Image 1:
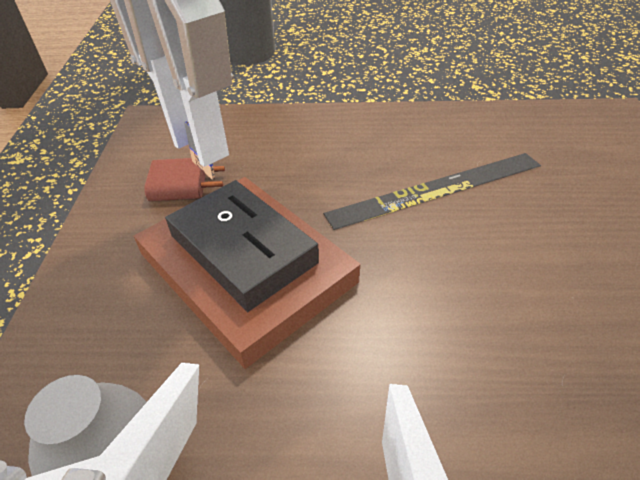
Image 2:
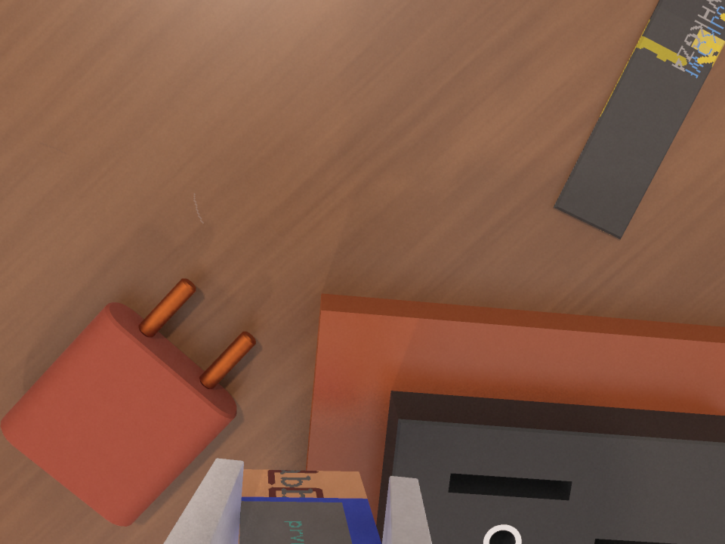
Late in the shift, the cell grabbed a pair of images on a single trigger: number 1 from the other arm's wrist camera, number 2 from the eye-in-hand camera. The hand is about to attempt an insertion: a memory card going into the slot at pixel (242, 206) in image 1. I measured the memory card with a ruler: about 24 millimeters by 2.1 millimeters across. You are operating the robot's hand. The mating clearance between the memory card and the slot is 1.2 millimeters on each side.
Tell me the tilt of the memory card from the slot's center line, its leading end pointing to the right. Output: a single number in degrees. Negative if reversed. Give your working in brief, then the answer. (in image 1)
Leading end at (203, 169)
10 mm back along its center line: (201, 158)
If it were straight, that would be at (200, 157)
The difference has a component of 0.6 px to the right
At about 1.56 px/mm, that's 0.6 / 1.56 = 0.4 mm
Its rear end leans asin(0.4 / 10) = 2° that way, so its leading end points to the left
=> -2
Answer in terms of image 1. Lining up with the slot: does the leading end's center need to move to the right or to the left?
Right
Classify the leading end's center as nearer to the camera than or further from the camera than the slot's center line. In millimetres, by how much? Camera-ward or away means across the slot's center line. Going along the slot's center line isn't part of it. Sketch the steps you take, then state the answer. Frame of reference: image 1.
Image 1: leading end at (203, 169), slot at (242, 206)
Image 2: leading end at (300, 474), slot at (510, 486)
Let g be the gap along the axis, d the offset away from image 1's camera, and s the offset to the right in image 1
s ≈ -19.2 mm
In image 1 it looks 28.1 mm out along the axis: 0.76 g + 0.65 d + 0.03 s = 28.1
In image 2 it looks -20.3 mm out along the axis: 0.51 g - 0.75 d - 0.43 s = -20.3
Solving: g = 3.3 mm, d = 40.3 mm
=> Further, 40.3 mm
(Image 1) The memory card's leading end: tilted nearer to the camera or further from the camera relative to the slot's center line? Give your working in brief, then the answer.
Leading end at (203, 169)
10 mm back along its center line: (201, 158)
If it were straight, that would be at (200, 157)
The difference has a component of 0.8 px nearer to the camera
At about 0.88 px/mm, that's 0.8 / 0.88 = 0.9 mm
Its rear end leans asin(0.9 / 10) = 5° that way, so its leading end points further from the camera
=> Further
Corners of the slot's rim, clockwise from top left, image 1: (227, 198), (232, 194), (257, 215), (252, 218)
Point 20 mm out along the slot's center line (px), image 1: (237, 181)
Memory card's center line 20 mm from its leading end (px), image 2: (308, 528)
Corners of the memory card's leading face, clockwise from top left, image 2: (241, 468), (358, 471), (357, 480), (240, 478)
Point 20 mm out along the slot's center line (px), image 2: (537, 538)
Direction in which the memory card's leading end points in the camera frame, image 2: [-0.14, -0.20, 0.97]
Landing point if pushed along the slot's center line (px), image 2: (300, 467)
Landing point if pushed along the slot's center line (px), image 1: (204, 173)
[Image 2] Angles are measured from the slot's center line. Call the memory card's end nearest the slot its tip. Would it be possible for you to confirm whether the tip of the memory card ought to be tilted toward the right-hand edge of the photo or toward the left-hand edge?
It ought to be tilted toward the right-hand edge.
